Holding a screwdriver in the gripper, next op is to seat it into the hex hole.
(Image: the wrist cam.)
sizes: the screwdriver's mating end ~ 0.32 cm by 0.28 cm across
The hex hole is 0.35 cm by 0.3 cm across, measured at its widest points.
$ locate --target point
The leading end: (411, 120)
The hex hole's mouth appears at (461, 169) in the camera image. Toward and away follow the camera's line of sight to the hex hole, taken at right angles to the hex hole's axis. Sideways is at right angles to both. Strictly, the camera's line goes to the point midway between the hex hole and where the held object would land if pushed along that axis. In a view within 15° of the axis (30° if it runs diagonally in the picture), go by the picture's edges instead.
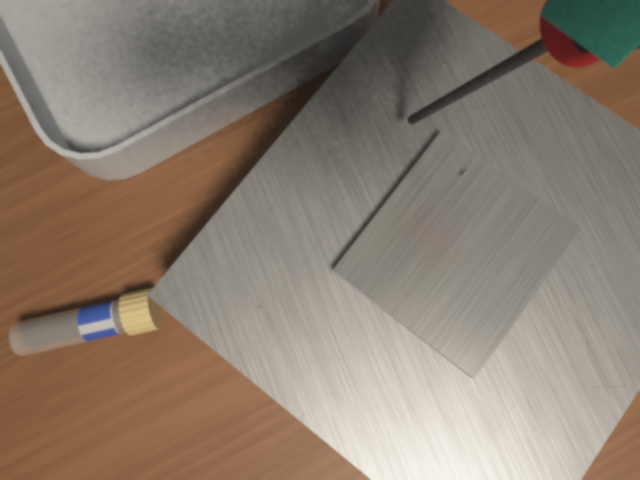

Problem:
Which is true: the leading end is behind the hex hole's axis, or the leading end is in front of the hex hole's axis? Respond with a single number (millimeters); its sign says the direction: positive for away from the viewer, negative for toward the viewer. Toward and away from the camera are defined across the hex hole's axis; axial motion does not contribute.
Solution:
5.5
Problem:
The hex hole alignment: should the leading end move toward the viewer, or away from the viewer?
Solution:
toward
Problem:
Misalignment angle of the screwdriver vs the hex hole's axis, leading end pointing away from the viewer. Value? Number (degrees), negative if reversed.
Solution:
2
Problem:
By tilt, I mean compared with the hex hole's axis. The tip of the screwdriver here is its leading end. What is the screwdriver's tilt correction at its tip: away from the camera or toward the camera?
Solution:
The tip needs 2° toward the camera.
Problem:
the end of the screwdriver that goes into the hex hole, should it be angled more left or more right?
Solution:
right
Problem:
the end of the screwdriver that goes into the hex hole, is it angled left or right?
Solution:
left
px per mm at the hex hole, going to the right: 2.9
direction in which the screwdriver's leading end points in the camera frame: [-0.23, 0.01, 0.97]
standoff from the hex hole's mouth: 5.9 mm
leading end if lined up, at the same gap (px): (465, 164)
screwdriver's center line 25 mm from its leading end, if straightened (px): (423, 85)
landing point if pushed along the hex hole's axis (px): (408, 126)
